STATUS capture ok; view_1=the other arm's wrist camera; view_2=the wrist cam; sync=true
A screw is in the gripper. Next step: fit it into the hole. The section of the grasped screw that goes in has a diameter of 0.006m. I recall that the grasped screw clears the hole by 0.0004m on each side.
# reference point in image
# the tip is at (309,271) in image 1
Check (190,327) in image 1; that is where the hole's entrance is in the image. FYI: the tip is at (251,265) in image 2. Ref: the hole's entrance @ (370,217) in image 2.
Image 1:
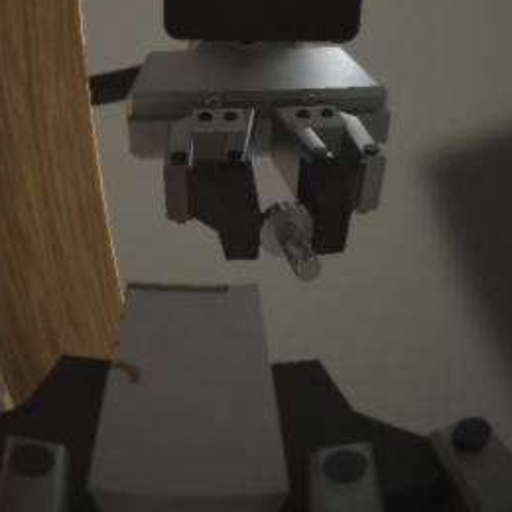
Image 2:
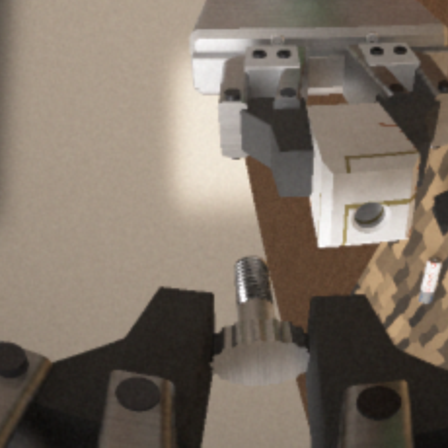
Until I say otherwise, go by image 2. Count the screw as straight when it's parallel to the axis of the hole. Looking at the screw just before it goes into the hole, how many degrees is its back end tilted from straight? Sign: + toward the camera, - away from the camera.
-8.3°

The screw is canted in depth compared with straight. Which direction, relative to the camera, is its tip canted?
Toward the camera

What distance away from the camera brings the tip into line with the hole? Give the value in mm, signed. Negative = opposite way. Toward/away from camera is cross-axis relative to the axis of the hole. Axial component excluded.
+4.4

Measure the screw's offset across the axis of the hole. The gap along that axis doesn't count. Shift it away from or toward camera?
Away

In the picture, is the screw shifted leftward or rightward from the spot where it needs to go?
It's shifted leftward.

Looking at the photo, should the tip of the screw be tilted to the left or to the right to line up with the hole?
To the right.

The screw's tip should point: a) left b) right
b
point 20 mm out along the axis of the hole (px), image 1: (192,258)
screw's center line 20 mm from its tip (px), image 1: (284,227)
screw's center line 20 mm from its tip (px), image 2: (260,358)
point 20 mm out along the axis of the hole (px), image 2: (395,276)
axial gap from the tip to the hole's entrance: 14.6 mm
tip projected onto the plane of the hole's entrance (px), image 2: (252,222)
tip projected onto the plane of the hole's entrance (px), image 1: (325,320)
